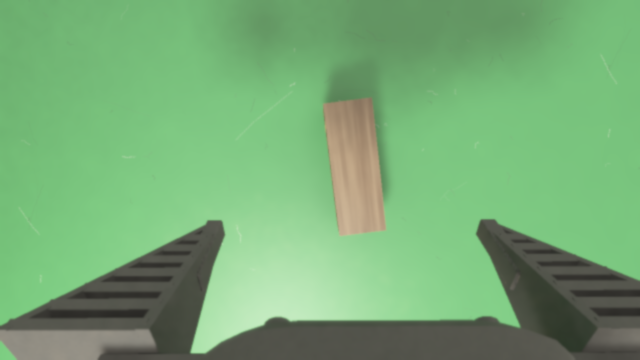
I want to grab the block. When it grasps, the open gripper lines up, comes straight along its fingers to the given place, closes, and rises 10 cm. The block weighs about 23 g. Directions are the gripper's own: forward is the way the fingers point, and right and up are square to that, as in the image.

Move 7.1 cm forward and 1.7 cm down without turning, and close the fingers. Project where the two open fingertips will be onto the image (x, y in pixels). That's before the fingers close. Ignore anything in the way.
(262, 167) and (416, 167)

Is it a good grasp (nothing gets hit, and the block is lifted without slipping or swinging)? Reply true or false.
true
